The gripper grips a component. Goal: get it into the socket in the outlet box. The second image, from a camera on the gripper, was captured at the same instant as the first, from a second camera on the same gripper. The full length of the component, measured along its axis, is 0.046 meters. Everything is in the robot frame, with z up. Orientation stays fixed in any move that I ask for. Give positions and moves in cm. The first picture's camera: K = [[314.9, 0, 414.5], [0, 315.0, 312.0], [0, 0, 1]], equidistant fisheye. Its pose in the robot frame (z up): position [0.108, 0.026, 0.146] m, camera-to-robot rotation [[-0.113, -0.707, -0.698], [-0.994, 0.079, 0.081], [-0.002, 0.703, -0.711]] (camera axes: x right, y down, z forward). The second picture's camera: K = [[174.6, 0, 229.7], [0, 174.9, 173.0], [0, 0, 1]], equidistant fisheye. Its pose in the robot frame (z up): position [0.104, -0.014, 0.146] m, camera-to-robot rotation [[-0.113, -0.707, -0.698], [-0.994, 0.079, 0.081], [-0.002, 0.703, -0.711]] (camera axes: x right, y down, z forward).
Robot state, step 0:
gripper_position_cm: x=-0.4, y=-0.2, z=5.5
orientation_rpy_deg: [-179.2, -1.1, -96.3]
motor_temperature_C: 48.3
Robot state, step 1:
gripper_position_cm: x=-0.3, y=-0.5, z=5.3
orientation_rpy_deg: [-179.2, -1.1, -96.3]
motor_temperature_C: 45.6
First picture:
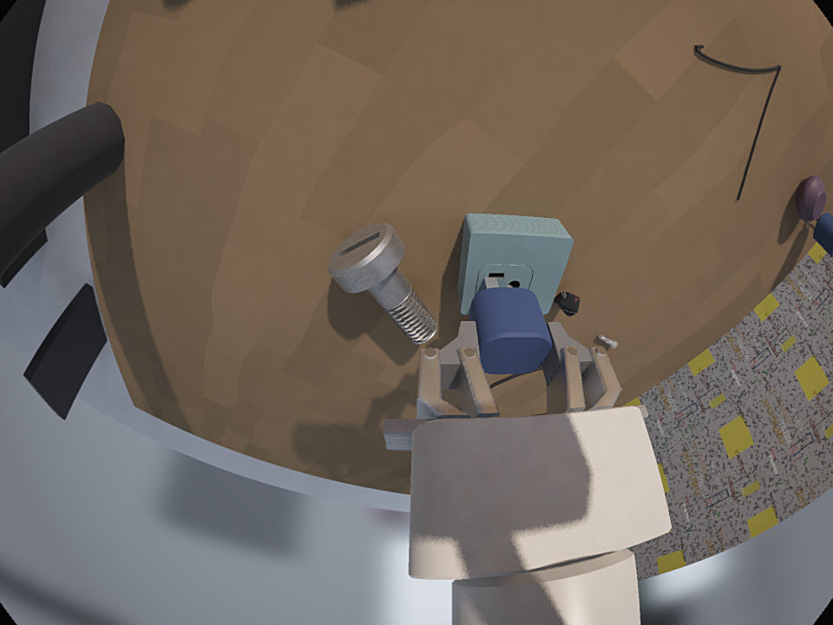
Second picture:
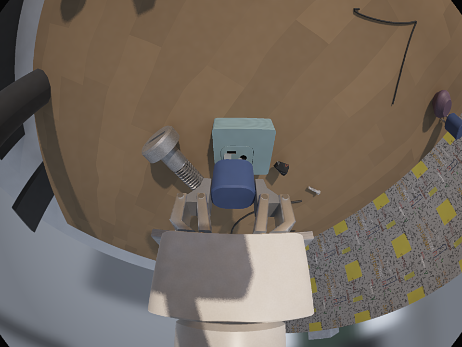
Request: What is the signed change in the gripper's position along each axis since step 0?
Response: x=0.1, y=-0.3, z=-0.2

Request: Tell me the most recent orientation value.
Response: [-179.2, -1.1, -96.3]
